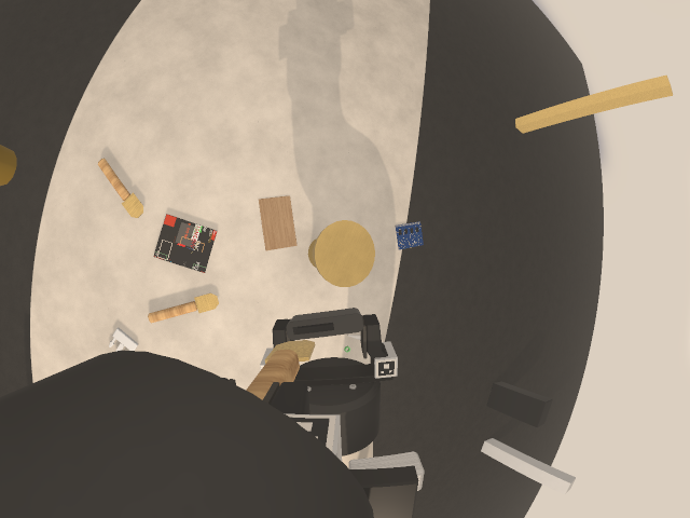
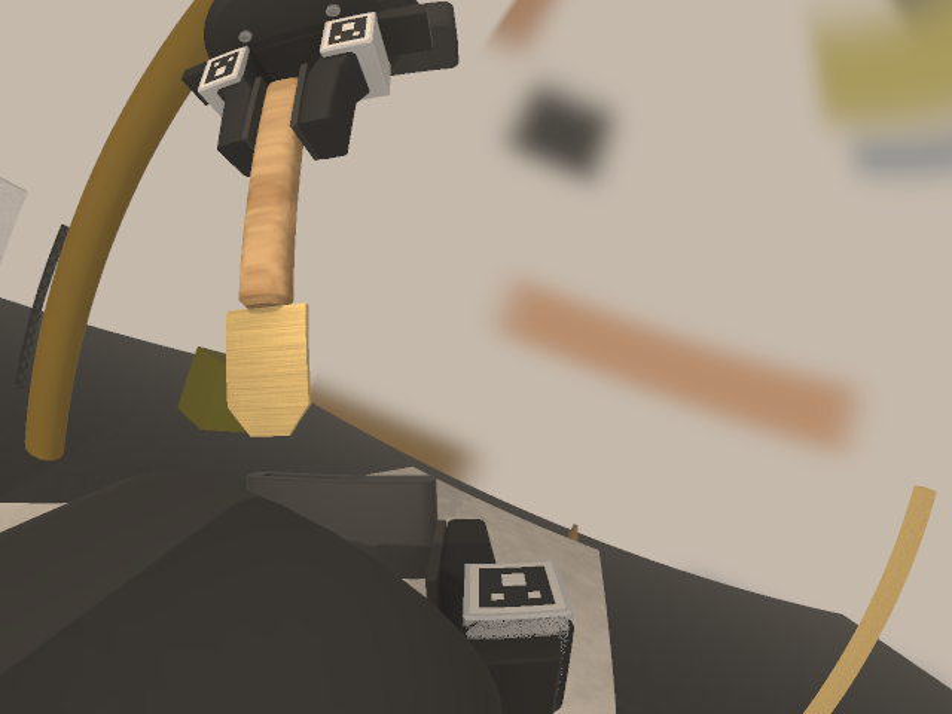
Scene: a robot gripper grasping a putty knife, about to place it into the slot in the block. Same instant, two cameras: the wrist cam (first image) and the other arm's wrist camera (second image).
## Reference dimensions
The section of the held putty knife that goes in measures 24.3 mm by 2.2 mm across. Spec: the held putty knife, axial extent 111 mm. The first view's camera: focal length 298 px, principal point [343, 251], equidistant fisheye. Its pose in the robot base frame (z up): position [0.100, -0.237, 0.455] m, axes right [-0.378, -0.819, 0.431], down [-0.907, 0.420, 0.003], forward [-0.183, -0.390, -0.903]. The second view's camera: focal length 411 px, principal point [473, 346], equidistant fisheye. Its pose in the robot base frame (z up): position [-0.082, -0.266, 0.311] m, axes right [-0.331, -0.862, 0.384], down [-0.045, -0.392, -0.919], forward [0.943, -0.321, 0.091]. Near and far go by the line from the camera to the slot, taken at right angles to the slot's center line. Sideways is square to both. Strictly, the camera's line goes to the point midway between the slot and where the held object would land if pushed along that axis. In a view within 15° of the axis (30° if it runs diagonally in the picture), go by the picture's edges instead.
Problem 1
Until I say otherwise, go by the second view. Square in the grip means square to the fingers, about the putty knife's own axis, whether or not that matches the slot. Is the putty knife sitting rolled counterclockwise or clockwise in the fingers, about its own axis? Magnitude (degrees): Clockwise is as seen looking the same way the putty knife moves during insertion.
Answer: 6° counterclockwise
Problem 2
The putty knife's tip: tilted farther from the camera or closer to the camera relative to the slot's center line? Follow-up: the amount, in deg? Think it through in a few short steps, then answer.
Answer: If it were straight, the putty knife would be seen about 87° from end-on
It's seen about 86° from end-on
Its rear end leans 87 - 86 = 1° closer to the camera, so its tip points farther from the camera
Answer: 1° farther
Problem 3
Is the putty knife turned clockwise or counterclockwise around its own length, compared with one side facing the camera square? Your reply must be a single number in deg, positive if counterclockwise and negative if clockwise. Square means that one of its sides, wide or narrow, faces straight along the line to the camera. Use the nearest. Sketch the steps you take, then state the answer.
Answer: Across its tip, its midline runs from [251, 436] to [289, 435]
Square to the camera, that would run from [249, 437] to [291, 434]
So it's rolled about 25° clockwise
Answer: -25
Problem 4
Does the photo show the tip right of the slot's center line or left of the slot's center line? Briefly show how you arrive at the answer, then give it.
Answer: Tip at [270, 436], slot at [311, 476]
Gap along the axis ≈ 10.9 mm
Pushed straight in, it lands at [271, 477]
Its miss has a component of 40.3 px left
Scale that way ≈ 3.67 px/mm
Offset = 40.3 / 3.67 = 11.0 mm
Answer: Left
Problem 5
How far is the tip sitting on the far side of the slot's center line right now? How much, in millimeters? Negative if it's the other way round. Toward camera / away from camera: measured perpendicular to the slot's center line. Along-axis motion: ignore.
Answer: -0.8
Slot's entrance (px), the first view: [313, 328]
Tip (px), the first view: [297, 341]
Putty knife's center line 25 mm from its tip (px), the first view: [290, 354]
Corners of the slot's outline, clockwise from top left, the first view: [292, 327], [333, 322], [334, 330], [293, 334]
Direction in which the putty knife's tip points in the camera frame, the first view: [0.03, -0.01, 1.00]
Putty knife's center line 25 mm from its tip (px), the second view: [265, 341]
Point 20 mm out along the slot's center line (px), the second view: [310, 402]
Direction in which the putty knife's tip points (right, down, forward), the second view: [0.08, 0.99, -0.12]
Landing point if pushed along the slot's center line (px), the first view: [299, 337]
